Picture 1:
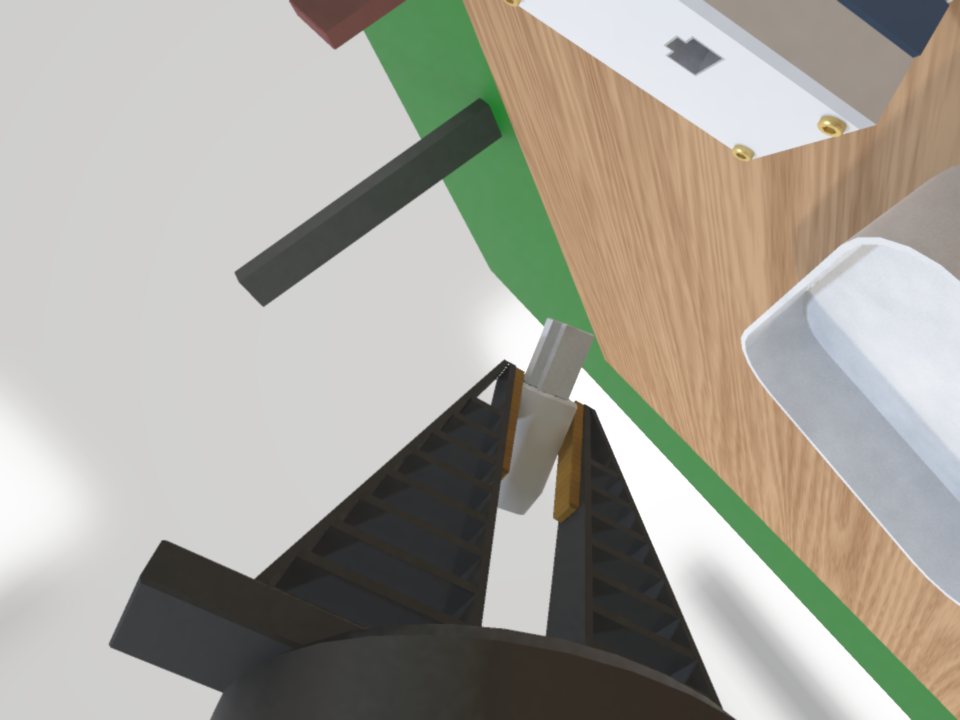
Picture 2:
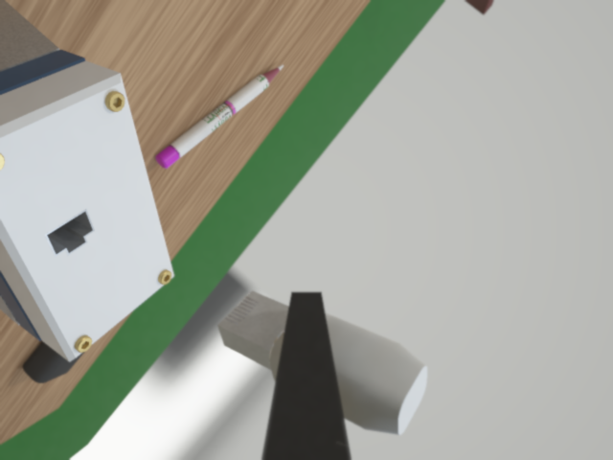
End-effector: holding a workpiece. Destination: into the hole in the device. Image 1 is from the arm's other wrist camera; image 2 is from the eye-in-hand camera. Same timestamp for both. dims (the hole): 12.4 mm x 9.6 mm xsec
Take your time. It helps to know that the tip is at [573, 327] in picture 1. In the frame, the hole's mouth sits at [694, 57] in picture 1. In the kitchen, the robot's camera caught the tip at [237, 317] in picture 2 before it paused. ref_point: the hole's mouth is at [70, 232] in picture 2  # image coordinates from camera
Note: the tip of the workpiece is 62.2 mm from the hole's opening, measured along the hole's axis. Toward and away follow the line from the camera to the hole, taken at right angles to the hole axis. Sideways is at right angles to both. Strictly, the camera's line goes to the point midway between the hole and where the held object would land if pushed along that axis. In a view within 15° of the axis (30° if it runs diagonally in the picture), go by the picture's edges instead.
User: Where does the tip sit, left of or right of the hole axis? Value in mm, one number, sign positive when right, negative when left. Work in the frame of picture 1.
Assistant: +5.9
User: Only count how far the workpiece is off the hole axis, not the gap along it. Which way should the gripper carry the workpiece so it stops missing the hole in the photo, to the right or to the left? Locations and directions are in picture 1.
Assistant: It should carry it to the left.
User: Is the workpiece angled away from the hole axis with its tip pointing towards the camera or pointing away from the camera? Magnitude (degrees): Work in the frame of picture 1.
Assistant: 3 deg towards
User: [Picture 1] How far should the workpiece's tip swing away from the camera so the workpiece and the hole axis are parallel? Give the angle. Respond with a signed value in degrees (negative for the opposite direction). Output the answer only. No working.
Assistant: +3
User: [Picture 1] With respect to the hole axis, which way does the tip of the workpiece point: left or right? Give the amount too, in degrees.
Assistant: 7 deg left
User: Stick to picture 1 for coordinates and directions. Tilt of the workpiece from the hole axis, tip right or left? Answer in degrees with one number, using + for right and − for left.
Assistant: -7
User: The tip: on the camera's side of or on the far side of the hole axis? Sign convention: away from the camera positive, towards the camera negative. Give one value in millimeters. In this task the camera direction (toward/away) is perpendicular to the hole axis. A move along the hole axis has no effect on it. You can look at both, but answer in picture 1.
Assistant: +1.7
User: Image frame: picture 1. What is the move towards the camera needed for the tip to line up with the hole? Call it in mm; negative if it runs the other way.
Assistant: +1.7
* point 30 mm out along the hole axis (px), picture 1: [623, 181]
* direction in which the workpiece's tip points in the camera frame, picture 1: [0.37, -0.93, -0.07]
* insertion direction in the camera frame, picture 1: [0.49, -0.87, -0.04]
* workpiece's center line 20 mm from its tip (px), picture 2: [312, 352]
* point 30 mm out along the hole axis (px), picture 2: [143, 276]
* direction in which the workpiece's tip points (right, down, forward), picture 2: [-0.82, -0.26, 0.51]
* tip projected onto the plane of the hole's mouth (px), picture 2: [63, 215]
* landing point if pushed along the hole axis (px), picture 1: [716, 73]
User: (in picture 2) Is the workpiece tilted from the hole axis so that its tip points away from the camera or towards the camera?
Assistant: away
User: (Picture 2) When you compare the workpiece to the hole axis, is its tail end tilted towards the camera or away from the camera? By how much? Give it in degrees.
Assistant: 7 deg towards
